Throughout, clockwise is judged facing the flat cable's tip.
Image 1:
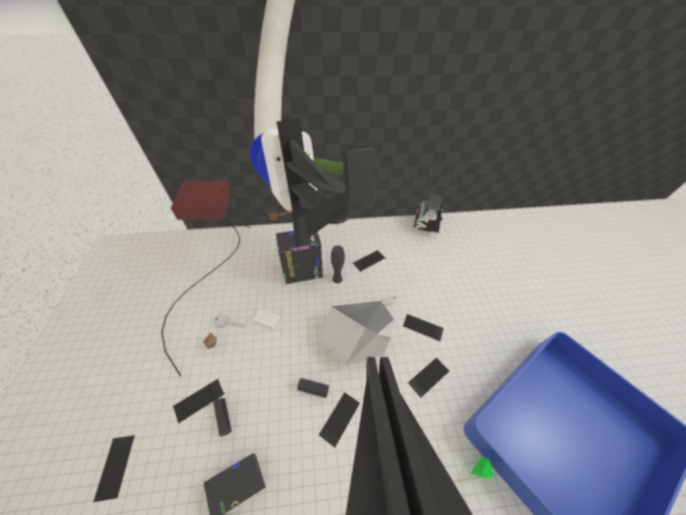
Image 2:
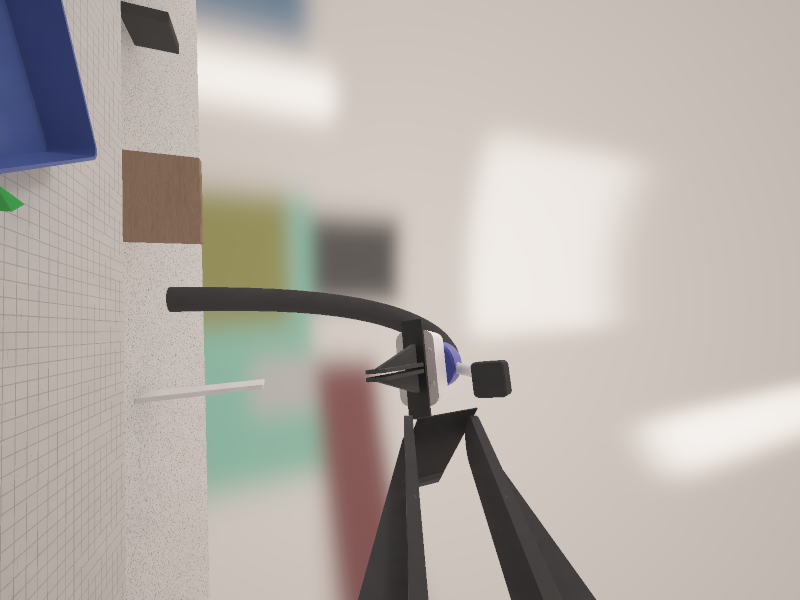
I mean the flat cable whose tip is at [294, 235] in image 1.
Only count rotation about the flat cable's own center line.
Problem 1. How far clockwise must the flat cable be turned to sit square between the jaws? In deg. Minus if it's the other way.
-18
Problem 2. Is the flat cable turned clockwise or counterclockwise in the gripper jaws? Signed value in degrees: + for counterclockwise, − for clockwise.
-18
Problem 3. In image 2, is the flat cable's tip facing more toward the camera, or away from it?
Away
